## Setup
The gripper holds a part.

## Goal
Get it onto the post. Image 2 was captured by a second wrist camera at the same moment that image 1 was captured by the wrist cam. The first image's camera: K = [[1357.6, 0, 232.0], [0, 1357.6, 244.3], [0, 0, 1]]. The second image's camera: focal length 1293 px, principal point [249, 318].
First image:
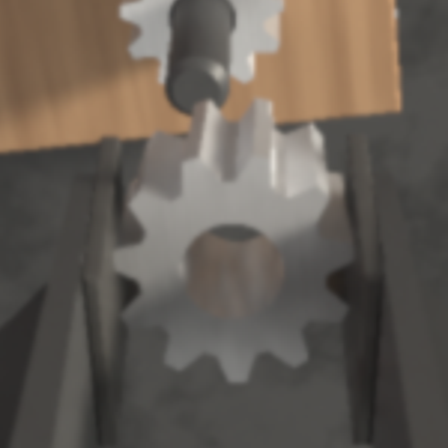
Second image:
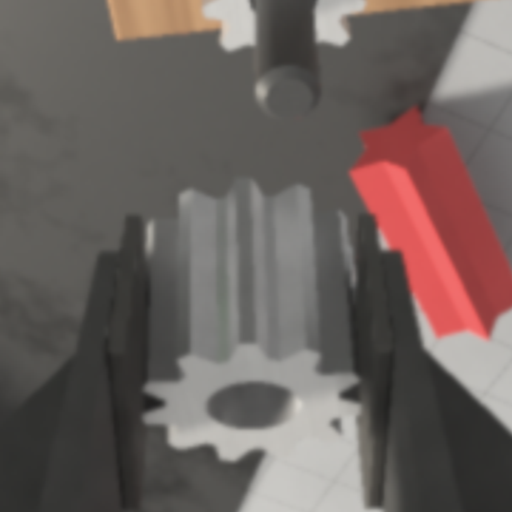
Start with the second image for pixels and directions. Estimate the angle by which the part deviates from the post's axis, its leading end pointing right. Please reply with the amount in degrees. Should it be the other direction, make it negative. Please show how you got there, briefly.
Leading end at [248, 246]
20 mm back along its center line: [252, 401]
If it were straight, that would be at [249, 379]
The difference has a component of 1.6 px right
At about 9.95 px/mm, that's 1.6 / 9.95 = 0.2 mm
Its rear end leans asin(0.2 / 20) = 1° that way, so its leading end points left
Answer: -1
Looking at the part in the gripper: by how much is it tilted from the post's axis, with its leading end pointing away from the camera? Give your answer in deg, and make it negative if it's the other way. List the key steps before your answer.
If it were straight, the part would be seen about 41° from end-on
It's seen about 52° from end-on
Its rear end leans 52 - 41 = 11° farther from the camera, so its leading end points closer to the camera
Answer: -11
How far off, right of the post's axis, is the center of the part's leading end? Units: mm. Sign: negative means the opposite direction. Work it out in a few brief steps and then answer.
Leading end at [248, 246], post at [288, 98]
Gap along the axis ≈ 27.8 mm
Pushed straight on, it lands at [246, 99]
Its miss has a component of 41.9 px left
Scale that way ≈ 7.95 px/mm
Offset = 41.9 / 7.95 = 5.3 mm
Answer: -5.3
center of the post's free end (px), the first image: [196, 91]
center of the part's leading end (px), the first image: [237, 200]
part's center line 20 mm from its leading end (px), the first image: [232, 269]
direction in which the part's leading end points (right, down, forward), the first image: [0.02, -0.35, 0.94]
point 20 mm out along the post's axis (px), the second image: [293, 200]
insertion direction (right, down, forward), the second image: [-0.01, -0.70, 0.71]
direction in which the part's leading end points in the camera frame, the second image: [-0.02, -0.82, 0.57]
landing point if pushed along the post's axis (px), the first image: [238, 90]
